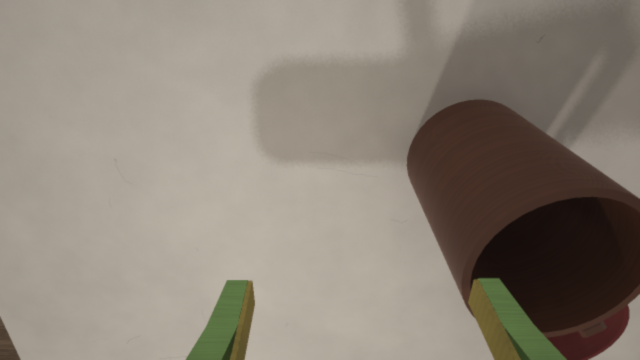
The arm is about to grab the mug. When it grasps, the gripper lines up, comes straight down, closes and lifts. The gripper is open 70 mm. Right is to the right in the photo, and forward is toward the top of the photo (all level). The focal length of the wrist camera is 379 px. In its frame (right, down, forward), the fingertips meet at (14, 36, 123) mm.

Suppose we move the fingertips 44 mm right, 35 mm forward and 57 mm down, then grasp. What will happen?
The fingers miss it, and close on air.
